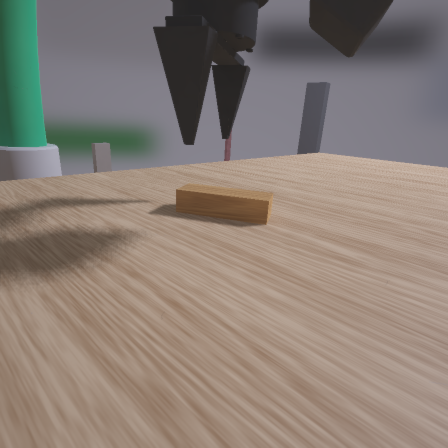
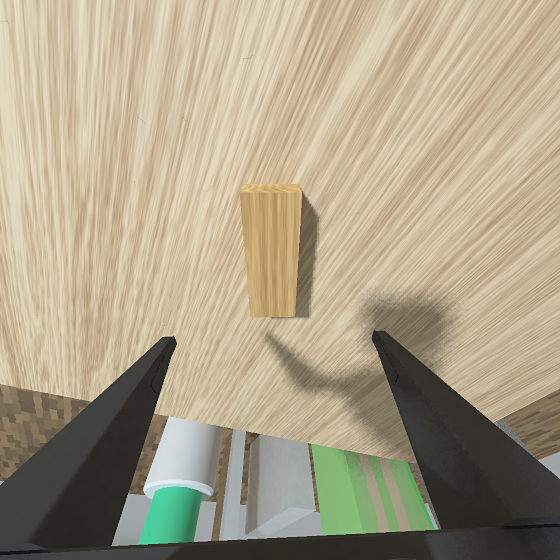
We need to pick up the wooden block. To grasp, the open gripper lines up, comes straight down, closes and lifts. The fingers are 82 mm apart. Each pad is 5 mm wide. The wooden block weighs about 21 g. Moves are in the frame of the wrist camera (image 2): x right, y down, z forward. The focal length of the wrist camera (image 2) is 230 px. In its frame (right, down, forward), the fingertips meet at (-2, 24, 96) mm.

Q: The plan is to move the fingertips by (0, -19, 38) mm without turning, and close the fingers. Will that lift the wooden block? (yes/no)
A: yes
